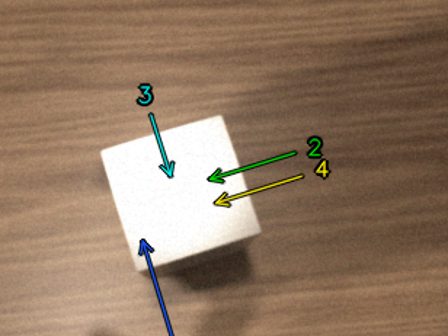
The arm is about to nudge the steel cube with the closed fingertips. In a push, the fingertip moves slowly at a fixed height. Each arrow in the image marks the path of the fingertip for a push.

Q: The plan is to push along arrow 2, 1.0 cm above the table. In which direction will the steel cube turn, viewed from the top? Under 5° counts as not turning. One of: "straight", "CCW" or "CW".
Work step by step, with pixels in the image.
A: The push goes from [295, 153] to [210, 179].
In the image, it goes mostly left.
The center of mass is at [181, 205]. Projected to the push's height, it's at [182, 211].
The push's line passes above the center of mass.
Pushing left, above the center of mass, turns it counterclockwise.
Answer: CCW
